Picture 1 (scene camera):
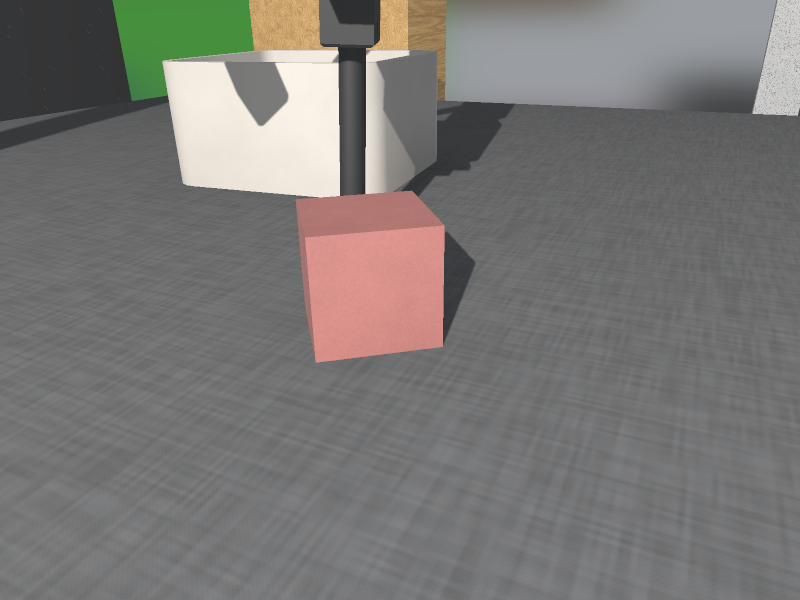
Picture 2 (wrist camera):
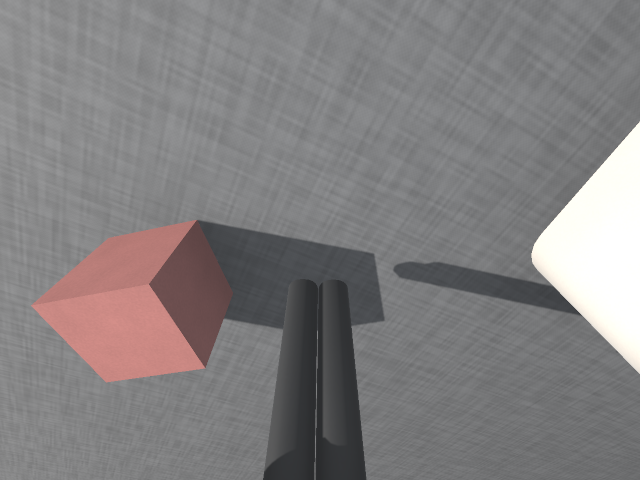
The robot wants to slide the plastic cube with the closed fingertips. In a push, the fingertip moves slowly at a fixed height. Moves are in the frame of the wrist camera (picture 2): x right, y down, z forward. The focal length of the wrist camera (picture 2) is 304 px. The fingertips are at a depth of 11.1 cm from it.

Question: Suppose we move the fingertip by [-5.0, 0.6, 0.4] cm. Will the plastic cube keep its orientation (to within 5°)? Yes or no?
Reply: Yes

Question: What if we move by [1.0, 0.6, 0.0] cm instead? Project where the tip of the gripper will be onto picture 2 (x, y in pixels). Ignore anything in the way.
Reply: [344, 303]

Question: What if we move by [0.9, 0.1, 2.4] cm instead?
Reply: [338, 279]

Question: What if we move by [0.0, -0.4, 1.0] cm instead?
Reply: [318, 271]

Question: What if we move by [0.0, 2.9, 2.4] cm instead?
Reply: [318, 342]
